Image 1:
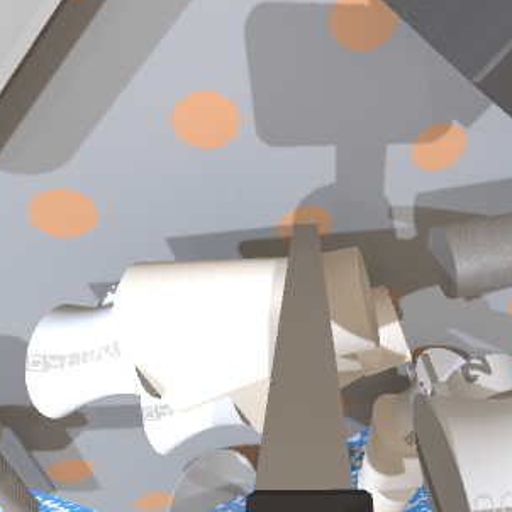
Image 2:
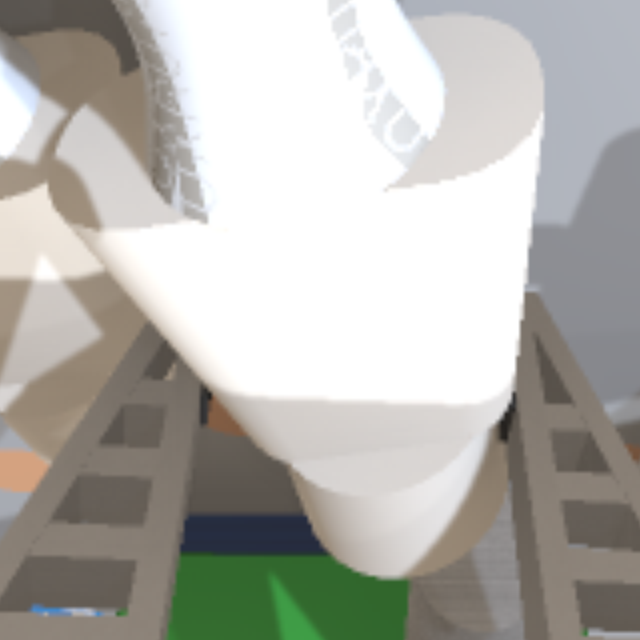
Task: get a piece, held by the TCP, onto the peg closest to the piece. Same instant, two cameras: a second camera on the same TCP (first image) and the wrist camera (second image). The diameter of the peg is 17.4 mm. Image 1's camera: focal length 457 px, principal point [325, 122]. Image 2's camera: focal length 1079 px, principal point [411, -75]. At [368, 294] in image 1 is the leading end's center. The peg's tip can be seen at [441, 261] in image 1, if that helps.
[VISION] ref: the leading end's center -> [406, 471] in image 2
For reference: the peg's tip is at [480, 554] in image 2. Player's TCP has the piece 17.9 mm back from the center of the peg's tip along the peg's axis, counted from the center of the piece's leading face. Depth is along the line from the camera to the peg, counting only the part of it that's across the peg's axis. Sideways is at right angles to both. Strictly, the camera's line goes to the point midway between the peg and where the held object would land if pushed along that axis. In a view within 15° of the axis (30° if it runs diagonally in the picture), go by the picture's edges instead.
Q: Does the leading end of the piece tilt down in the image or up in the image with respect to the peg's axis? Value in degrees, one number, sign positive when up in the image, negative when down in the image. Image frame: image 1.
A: 1
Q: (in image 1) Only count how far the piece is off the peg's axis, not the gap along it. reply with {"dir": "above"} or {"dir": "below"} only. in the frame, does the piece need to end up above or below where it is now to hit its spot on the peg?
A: {"dir": "above"}
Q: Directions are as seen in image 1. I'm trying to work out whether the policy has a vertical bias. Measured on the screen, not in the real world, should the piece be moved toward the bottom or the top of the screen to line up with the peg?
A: Top
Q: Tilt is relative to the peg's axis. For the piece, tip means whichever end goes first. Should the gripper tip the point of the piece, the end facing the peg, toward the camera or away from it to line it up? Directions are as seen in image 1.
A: Away from it
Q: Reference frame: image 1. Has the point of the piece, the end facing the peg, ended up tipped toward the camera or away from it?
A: Toward the camera
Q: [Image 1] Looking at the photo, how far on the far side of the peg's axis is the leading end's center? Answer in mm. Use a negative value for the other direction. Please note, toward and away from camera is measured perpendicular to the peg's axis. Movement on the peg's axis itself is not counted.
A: 9
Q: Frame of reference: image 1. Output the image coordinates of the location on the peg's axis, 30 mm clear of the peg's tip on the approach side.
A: [320, 284]
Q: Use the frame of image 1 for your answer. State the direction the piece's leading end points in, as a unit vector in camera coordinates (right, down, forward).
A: [0.97, -0.24, -0.10]
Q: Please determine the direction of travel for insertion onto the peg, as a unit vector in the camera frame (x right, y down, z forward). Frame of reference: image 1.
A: [0.98, -0.14, 0.13]
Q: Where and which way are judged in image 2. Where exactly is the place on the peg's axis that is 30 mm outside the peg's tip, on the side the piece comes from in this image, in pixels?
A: [501, 444]
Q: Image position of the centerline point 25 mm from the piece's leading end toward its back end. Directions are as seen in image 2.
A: [364, 334]
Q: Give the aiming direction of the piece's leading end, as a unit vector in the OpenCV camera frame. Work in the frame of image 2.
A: [0.18, 0.84, 0.51]
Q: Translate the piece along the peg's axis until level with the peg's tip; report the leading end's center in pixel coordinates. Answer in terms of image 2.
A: [402, 534]
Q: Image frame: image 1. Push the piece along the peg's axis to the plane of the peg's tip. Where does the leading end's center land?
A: [435, 282]
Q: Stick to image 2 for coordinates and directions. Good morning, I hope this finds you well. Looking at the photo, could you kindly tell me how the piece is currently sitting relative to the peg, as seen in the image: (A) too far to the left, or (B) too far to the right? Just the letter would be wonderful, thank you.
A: A
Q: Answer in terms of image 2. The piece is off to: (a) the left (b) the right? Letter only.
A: a
